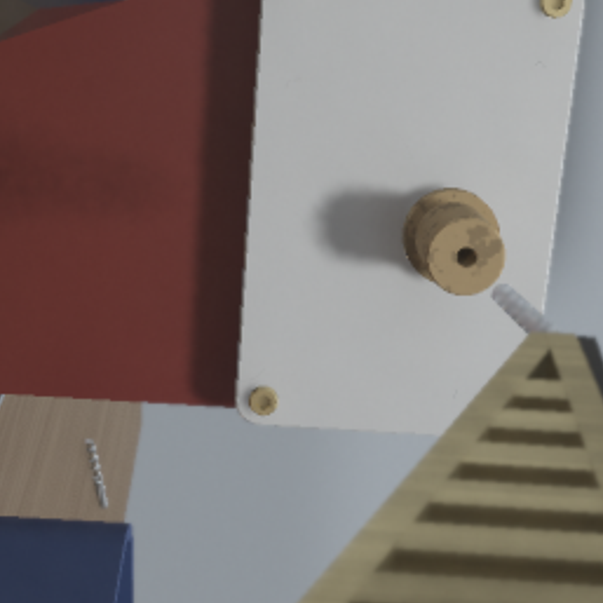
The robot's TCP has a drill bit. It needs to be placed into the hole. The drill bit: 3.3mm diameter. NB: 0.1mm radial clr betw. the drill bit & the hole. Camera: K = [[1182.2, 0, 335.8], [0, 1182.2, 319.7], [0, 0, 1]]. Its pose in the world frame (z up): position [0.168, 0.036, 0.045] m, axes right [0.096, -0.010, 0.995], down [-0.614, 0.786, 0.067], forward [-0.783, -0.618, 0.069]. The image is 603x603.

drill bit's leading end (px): (502, 293)
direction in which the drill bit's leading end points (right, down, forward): [-0.13, -0.27, 0.95]
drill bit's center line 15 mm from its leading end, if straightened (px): (522, 320)
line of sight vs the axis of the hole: 15.2°
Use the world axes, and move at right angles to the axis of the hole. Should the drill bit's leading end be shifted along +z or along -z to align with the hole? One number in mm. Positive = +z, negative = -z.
-0.7
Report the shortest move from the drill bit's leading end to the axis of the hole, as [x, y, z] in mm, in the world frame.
[-0.6, 0.5, -0.7]
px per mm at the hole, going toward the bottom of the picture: 5.7
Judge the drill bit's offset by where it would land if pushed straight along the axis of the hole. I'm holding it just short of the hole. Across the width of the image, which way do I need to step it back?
To the left.
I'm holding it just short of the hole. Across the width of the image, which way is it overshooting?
To the right.
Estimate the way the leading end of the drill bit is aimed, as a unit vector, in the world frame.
[-0.59, -0.80, -0.08]
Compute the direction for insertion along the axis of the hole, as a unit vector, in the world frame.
[-0.60, -0.80, 0.00]
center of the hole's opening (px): (466, 257)
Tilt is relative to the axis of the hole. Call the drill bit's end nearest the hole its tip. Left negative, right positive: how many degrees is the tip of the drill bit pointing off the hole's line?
-4.8°
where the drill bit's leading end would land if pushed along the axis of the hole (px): (470, 253)
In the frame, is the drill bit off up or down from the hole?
up
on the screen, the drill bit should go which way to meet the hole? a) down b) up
a
